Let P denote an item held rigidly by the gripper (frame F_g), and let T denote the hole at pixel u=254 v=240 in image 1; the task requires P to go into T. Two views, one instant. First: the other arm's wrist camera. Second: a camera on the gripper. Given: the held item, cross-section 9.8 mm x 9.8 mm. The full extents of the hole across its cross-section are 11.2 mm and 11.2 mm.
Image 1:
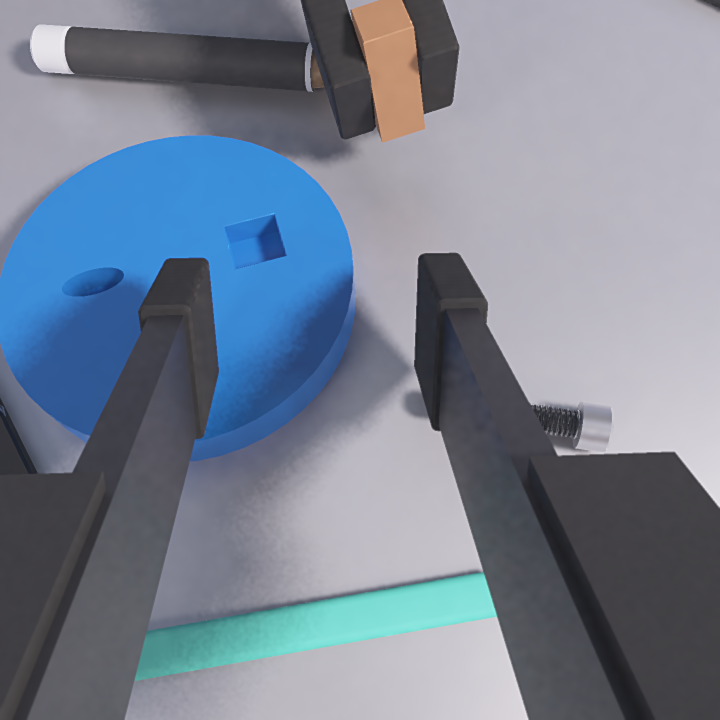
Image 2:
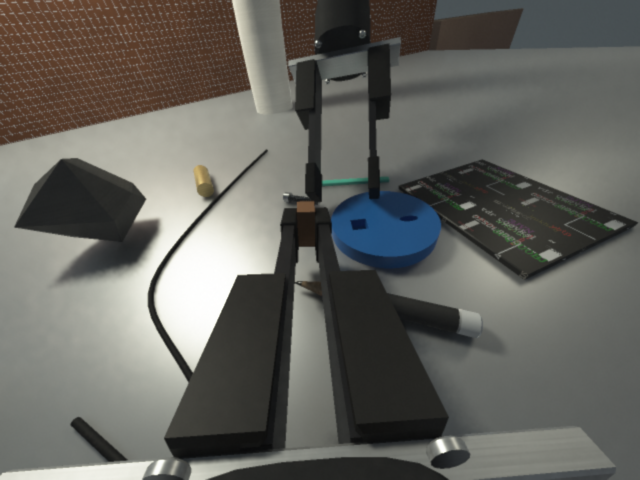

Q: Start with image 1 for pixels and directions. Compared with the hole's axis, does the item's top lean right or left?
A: Left
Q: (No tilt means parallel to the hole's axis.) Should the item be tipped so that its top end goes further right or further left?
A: right
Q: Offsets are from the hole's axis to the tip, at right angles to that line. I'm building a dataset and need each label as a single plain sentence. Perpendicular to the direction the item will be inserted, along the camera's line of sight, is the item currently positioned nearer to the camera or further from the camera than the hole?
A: It is positioned further from the camera.
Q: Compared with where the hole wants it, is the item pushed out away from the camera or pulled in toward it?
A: Pushed out
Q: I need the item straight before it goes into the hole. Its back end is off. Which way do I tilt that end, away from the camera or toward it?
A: Toward the camera.
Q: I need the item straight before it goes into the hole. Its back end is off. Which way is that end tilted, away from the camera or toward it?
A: Away from the camera.
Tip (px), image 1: (397, 120)
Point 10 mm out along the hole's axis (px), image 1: (246, 213)
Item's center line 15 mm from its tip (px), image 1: (389, 68)
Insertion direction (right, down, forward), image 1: [0.04, 0.41, 0.91]
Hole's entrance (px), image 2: (359, 224)
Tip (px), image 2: (306, 241)
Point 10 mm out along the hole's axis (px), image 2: (359, 212)
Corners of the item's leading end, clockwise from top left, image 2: (299, 236), (314, 236), (314, 246), (298, 247)
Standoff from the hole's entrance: 5.3 mm
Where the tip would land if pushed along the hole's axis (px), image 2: (307, 247)
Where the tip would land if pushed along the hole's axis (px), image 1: (397, 137)
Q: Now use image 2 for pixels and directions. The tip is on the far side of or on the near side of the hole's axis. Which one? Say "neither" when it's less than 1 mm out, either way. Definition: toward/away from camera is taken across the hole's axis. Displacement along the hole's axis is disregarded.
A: Near side
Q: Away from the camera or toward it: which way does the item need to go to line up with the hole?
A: away
